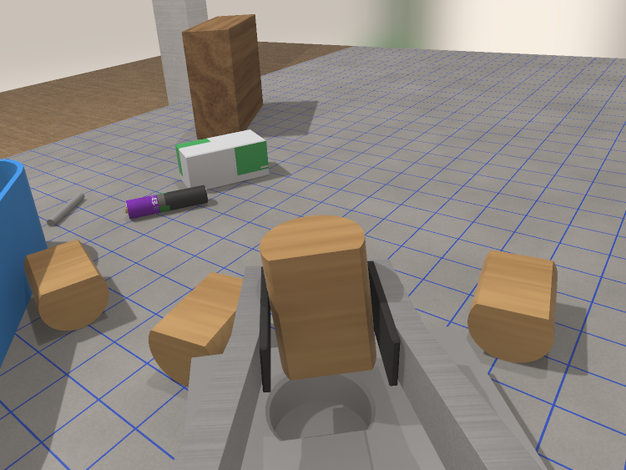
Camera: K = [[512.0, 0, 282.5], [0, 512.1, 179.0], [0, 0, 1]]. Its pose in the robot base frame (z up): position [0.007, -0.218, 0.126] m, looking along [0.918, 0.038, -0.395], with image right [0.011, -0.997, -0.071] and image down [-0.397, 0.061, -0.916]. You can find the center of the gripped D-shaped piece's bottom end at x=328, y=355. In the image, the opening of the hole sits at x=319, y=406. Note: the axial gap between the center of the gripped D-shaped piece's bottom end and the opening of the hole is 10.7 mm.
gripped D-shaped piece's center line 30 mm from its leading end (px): x=314, y=257
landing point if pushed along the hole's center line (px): x=329, y=385
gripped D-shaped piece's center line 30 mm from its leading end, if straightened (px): x=323, y=258
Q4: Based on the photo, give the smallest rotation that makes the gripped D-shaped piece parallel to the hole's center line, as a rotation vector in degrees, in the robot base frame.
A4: [4, -1, 0]
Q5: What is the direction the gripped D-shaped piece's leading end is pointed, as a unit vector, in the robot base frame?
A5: [-0.02, -0.08, -1.00]
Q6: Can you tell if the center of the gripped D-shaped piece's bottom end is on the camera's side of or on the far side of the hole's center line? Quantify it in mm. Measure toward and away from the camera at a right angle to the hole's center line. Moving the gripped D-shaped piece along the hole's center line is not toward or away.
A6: far side, 6.9 mm
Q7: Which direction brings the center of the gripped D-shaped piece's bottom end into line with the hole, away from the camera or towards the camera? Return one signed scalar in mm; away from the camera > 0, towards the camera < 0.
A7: -6.9
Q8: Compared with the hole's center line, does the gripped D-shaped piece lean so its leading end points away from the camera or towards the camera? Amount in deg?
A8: towards, 1°
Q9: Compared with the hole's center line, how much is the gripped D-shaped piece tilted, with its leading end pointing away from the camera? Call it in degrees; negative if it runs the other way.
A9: -1
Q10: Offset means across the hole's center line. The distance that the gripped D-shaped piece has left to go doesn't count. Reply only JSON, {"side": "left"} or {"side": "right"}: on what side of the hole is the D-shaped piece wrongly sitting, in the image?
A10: {"side": "right"}
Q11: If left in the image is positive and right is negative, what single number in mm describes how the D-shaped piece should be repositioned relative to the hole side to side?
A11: +2.9 mm
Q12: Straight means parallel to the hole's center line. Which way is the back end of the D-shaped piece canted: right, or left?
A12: It's canted left.
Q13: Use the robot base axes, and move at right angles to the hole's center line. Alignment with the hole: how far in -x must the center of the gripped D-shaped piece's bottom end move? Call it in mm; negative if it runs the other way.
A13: 6.8
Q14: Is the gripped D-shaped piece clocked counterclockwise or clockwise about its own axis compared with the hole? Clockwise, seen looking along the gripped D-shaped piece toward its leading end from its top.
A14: clockwise
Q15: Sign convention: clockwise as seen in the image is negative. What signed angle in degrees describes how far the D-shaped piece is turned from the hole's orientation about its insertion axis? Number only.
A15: -4
